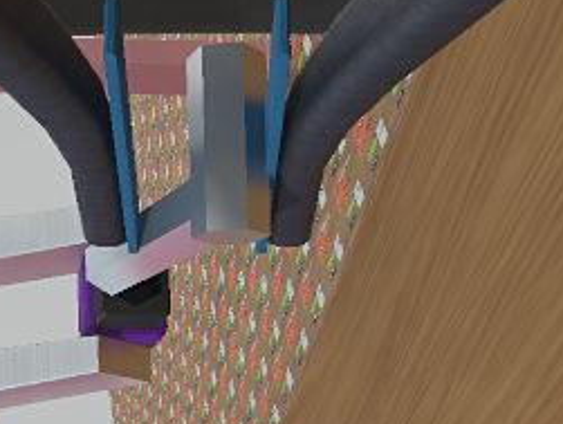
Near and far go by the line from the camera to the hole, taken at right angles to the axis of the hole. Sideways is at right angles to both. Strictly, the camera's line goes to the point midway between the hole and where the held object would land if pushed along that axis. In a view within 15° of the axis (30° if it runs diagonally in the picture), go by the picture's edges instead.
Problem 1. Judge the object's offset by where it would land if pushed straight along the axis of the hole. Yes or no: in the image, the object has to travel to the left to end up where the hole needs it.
No
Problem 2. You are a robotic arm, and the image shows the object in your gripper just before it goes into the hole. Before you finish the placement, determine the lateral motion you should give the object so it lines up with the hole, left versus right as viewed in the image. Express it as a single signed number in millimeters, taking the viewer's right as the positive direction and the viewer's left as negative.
+4.2 mm
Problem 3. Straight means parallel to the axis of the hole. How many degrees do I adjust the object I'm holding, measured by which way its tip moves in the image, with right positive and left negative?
12°
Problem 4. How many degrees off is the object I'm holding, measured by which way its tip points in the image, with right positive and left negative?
-12°
